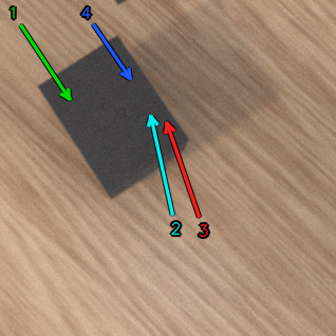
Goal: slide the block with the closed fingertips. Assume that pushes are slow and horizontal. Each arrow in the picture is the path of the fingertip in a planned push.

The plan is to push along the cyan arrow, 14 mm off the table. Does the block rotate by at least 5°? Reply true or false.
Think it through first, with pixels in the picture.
The push goes from (172, 214) to (150, 116).
In the picture, it goes mostly up.
The center of mass is at (114, 120).
The push's line passes right of the center of mass.
Pushing up, right of the center of mass, turns it counterclockwise.
Answer: true
